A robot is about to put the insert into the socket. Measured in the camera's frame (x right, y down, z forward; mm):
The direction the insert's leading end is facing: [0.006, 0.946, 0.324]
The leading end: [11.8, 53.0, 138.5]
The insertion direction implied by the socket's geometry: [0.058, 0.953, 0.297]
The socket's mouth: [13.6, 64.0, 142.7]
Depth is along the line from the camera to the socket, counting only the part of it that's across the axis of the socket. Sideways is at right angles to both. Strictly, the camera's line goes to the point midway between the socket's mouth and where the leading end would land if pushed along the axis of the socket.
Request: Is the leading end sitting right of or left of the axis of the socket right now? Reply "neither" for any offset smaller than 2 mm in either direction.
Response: neither

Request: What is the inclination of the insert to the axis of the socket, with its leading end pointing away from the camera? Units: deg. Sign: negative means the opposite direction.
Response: 1

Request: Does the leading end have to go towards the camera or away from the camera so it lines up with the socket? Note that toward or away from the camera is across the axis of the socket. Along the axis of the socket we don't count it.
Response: away

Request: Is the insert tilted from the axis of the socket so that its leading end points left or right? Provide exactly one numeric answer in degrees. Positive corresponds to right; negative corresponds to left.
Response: -3
